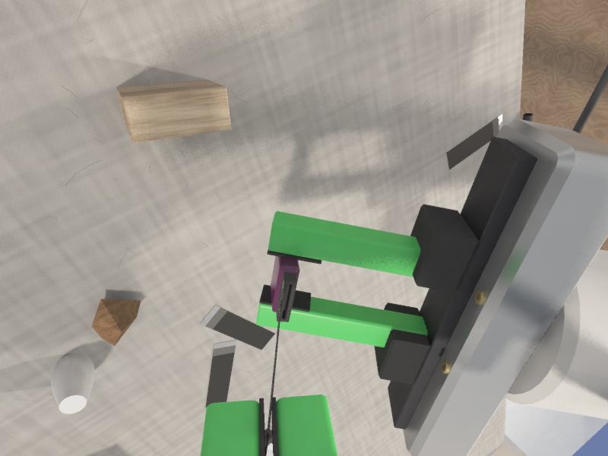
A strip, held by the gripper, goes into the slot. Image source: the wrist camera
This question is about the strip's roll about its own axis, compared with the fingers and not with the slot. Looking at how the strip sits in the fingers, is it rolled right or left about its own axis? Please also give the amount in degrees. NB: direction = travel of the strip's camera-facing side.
Right, 6°
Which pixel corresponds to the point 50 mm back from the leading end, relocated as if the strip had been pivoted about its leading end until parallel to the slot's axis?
[293, 434]
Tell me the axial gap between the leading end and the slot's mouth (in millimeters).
1 mm
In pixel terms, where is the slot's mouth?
[286, 302]
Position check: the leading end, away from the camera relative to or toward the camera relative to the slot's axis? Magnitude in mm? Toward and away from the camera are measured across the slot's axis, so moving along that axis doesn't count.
Toward, 3 mm
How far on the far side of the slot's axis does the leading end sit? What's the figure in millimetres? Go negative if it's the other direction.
-3
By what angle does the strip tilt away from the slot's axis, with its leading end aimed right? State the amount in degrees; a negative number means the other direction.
7
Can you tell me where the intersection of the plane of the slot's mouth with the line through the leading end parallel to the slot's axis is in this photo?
[281, 296]
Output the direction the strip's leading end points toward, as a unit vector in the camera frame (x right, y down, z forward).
[0.01, -0.47, 0.88]
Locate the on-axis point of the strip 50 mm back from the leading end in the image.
[267, 433]
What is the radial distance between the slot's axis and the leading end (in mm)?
4 mm
